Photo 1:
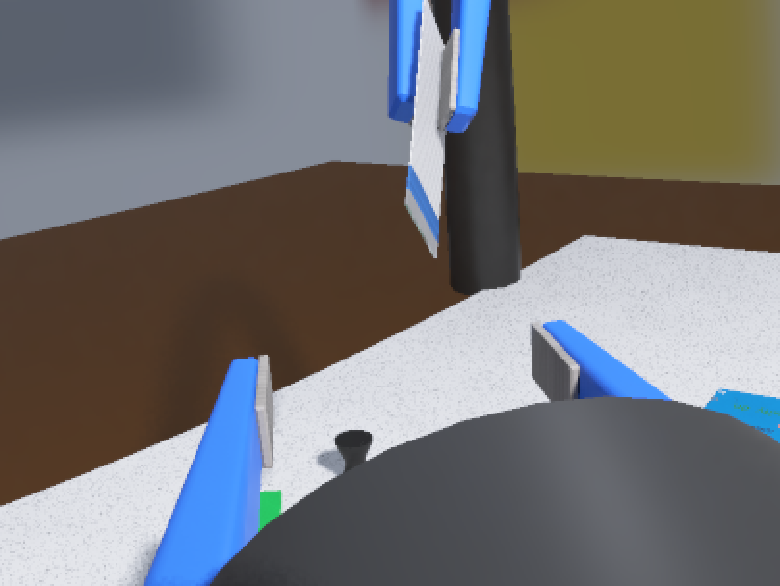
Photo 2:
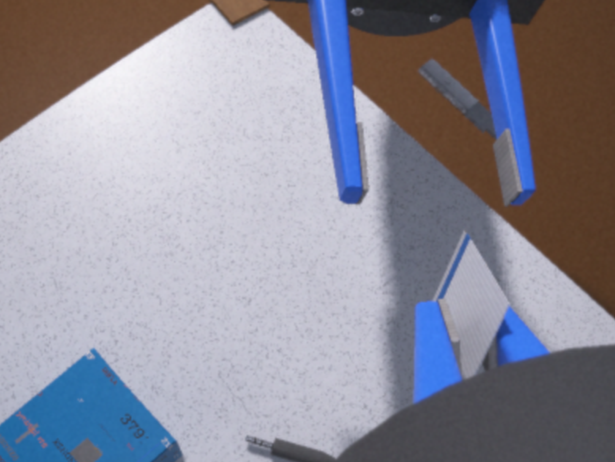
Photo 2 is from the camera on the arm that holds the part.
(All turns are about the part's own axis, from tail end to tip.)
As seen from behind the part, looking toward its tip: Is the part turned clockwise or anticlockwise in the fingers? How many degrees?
28 deg clockwise

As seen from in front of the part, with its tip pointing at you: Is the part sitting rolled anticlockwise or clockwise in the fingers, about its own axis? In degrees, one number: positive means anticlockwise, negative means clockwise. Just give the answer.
28

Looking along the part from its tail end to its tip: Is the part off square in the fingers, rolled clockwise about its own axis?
yes

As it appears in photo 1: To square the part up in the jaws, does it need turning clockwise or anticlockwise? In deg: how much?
28 deg clockwise
